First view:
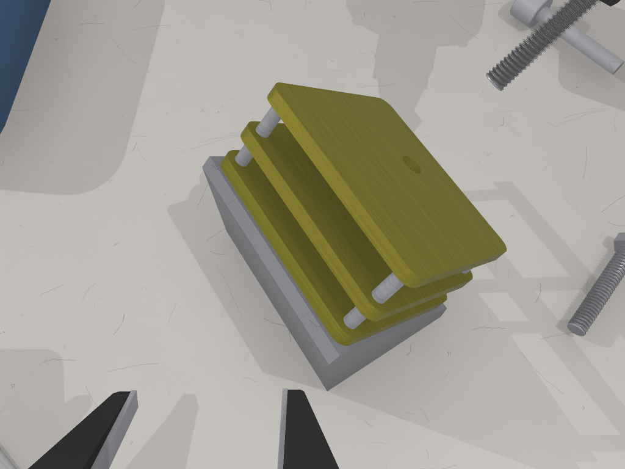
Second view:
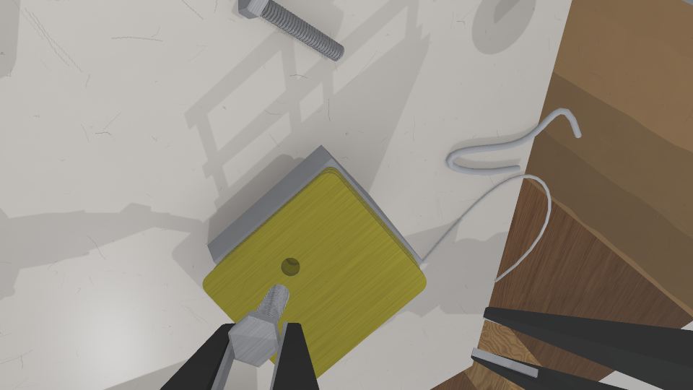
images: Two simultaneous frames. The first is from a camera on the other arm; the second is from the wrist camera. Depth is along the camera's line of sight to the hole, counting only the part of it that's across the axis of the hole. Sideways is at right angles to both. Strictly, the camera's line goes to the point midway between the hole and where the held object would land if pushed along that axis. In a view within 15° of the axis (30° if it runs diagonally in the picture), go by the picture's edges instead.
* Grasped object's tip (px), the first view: (493, 82)
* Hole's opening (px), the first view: (411, 164)
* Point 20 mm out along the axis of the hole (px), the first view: (450, 124)
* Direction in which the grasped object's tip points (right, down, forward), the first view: [-0.64, 0.59, 0.50]
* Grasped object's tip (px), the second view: (279, 294)
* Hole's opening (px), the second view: (290, 266)
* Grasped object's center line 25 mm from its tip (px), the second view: (268, 314)
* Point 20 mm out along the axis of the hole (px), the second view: (285, 280)
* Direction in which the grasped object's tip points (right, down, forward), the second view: [0.00, -0.04, 1.00]
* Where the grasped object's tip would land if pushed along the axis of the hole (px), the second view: (290, 264)
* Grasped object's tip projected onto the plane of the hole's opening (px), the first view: (413, 165)
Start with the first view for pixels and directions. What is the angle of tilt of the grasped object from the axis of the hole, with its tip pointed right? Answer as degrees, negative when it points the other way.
-4
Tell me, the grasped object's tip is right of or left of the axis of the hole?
Right
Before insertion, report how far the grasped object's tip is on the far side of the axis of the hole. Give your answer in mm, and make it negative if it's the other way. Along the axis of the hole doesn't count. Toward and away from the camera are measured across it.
0.5
